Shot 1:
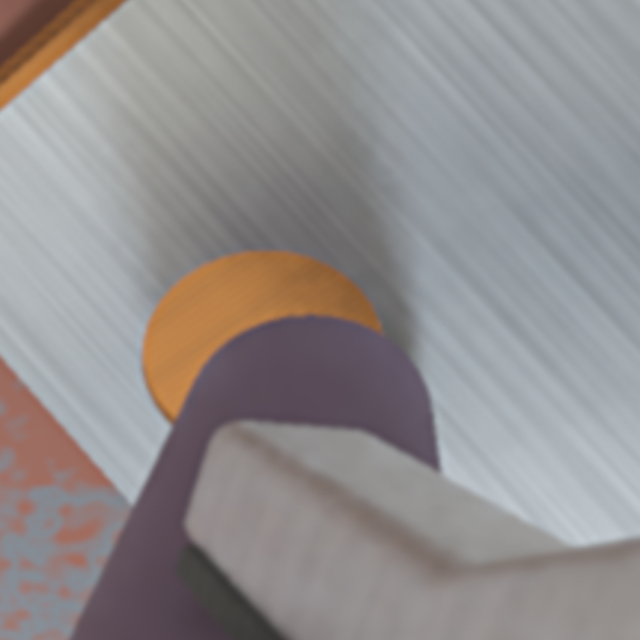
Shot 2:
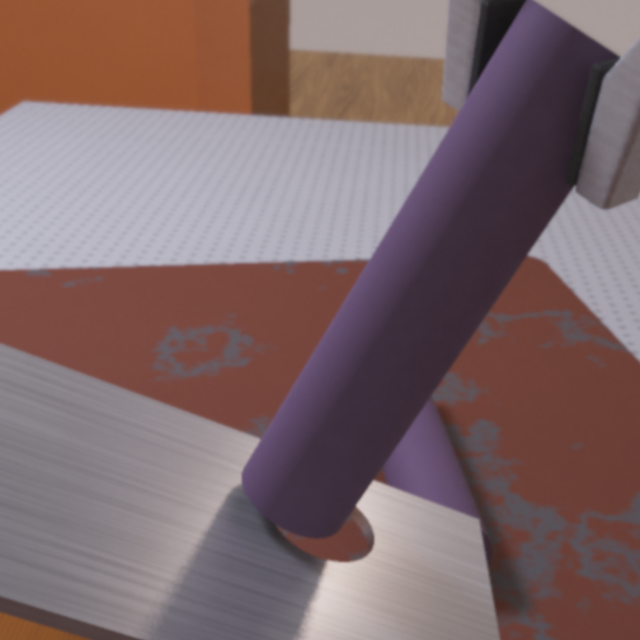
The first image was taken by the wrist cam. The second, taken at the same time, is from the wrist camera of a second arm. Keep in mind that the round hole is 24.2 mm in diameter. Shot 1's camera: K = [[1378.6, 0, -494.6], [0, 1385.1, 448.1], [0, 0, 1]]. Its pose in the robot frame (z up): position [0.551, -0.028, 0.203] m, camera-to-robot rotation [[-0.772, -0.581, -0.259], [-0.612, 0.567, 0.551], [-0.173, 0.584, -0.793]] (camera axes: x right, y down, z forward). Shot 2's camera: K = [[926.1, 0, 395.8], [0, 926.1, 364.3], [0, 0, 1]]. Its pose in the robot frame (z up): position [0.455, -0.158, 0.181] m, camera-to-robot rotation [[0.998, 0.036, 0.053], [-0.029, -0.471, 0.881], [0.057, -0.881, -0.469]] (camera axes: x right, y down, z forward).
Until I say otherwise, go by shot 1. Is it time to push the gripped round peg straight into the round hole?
No. Tilt the gripped round peg's rear end 4° right and 4° to the far side, pivoting on its tip. Move the gripped round peg 4.1 mm left and 7.0 mm to the near side. Then guide it straight in.
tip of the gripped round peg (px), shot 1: (304, 421)
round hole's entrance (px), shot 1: (258, 356)
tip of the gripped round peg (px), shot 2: (293, 496)
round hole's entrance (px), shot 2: (323, 521)
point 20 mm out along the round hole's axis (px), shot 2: (361, 448)
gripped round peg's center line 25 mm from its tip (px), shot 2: (351, 405)
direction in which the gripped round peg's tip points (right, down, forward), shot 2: [-0.51, 0.77, 0.38]
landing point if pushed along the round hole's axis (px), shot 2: (287, 507)
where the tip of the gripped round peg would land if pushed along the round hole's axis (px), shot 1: (303, 412)
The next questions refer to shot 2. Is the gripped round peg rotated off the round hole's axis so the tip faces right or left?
left
